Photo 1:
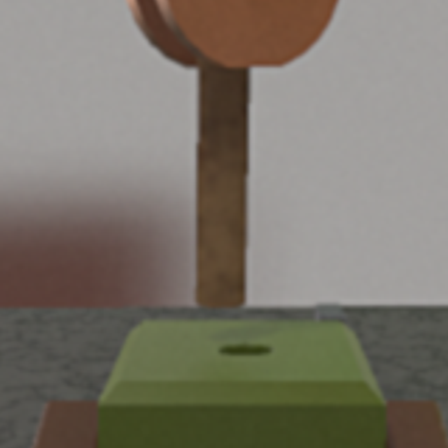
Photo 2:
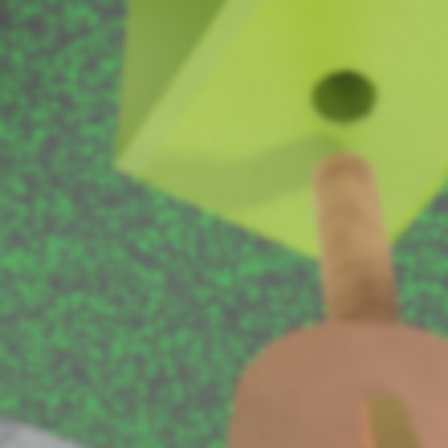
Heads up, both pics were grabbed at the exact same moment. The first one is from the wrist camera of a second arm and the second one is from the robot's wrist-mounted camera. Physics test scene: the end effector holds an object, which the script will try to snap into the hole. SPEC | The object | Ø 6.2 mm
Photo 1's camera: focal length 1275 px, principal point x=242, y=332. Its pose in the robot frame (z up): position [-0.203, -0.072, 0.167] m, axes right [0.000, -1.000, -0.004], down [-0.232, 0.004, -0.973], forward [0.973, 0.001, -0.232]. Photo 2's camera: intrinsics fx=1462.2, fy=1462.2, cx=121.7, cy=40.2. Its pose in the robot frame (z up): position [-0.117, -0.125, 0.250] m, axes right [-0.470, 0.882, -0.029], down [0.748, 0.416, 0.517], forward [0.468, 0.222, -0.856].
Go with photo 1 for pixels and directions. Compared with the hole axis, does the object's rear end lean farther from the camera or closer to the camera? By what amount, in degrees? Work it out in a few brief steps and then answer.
If it were straight, the object would be seen about 80° from end-on
It's seen about 78° from end-on
Its rear end leans 80 - 78 = 2° closer to the camera, so its leading end points farther from the camera
Final answer: 2° closer

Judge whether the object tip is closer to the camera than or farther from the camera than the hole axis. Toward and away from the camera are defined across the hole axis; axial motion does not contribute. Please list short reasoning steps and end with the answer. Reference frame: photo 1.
Photo 1: leading end at x=220, y=302, hole at x=244, y=349
Photo 2: leading end at x=343, y=178, hole at x=344, y=98
Let g be the gap along the axis, d the offset away from photo 1's camera, and s the offset to the right in photo 1
s ≈ -2.9 mm
In photo 1 it looks 5.7 mm out along the axis: 0.98 g + 0.21 d = 5.7
In photo 2 it looks -1.1 mm across the axis (right is positive): -0.62 d - 0.78 s = -1.1
Solving: g = 4.7 mm, d = 5.4 mm
Final answer: Farther

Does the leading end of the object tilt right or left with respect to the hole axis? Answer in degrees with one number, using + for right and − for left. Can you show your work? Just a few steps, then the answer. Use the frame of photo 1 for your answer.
Leading end at x=220, y=302
20 mm back along its center line: x=222, y=138
If it were straight, that would be at x=220, y=137
The difference has a component of 3.0 px right
At about 8.4 px/mm, that's 3.0 / 8.4 = 0.4 mm
Its rear end leans asin(0.4 / 20) = 1° that way, so its leading end points left
Final answer: -1

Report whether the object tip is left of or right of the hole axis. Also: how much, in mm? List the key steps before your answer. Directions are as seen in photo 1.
Leading end at x=220, y=302, hole at x=244, y=349
Gap along the axis ≈ 4.7 mm
Pushed straight in, it lands at x=220, y=340
Its miss has a component of 24.2 px left
Scale that way ≈ 8.26 px/mm
Offset = 24.2 / 8.26 = 2.9 mm
Final answer: 2.9 mm left
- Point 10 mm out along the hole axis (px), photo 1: x=245, y=266
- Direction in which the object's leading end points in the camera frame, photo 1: [-0.02, 0.97, 0.24]
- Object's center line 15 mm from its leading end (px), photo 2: x=357, y=277
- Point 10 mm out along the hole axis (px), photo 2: x=352, y=161
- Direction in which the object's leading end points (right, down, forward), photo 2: [0.05, -0.50, 0.86]
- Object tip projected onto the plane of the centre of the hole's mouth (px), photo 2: x=339, y=149
